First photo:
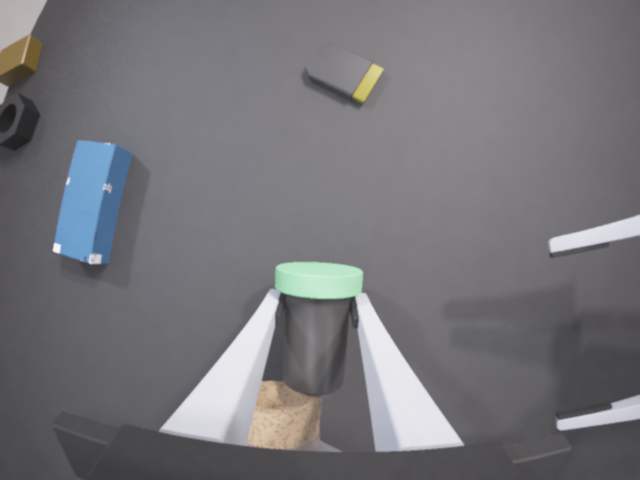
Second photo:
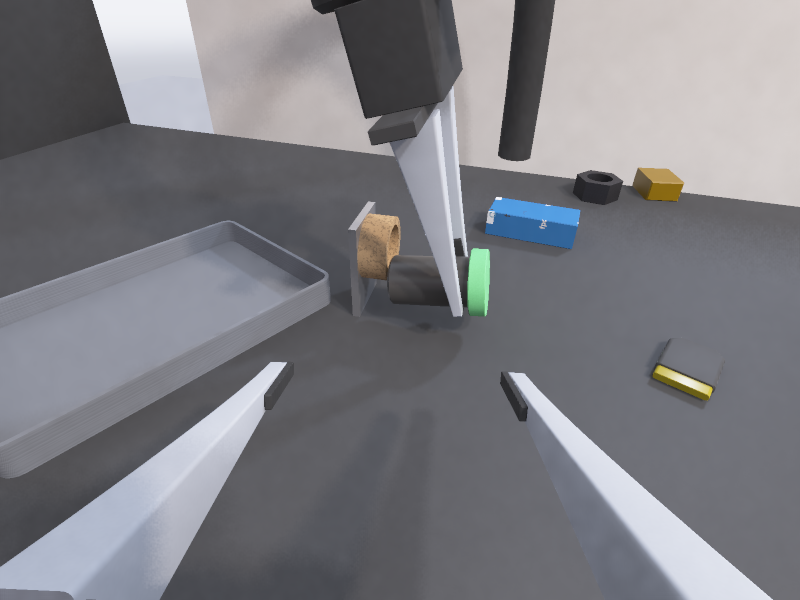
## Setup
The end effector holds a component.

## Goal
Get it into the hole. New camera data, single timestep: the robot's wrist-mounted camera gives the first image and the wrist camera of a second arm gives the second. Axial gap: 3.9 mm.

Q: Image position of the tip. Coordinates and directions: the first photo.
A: (313, 382)
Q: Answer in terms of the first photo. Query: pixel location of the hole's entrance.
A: (277, 396)
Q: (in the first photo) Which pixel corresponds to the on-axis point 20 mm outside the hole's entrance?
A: (278, 356)
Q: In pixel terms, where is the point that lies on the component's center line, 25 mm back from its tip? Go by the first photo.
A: (315, 335)
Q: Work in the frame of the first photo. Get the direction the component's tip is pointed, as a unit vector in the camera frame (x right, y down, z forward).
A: [-0.05, 1.00, 0.07]
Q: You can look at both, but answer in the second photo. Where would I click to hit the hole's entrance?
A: (393, 248)
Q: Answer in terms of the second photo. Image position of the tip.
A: (393, 279)
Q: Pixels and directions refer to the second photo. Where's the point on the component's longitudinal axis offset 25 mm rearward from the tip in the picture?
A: (432, 281)
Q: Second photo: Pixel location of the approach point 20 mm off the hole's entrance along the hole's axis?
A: (424, 252)
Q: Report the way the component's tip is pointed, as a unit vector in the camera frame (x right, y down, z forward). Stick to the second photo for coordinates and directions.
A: [-0.97, -0.05, 0.25]
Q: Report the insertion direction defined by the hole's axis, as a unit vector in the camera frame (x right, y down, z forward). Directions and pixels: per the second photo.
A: [-0.97, -0.14, 0.17]
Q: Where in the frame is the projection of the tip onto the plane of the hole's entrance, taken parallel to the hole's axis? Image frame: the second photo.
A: (387, 278)
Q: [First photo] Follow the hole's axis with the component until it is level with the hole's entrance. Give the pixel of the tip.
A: (312, 389)
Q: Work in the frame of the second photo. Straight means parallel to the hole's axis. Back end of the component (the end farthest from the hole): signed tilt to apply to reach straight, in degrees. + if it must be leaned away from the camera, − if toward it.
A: 4°
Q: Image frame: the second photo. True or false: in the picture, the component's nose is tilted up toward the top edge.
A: False
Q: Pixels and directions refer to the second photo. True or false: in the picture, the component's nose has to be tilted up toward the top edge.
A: True
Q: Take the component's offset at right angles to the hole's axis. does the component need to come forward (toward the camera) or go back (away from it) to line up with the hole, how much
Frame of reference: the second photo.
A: back, 7.3 mm
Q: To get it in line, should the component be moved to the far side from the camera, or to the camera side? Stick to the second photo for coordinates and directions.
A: To the far side from the camera, 7.3 mm.
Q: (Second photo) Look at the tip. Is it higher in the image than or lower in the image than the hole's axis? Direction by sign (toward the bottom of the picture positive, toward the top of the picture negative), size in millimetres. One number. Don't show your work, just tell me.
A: 19.0
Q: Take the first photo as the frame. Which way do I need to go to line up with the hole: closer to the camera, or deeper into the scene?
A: Closer to the camera.
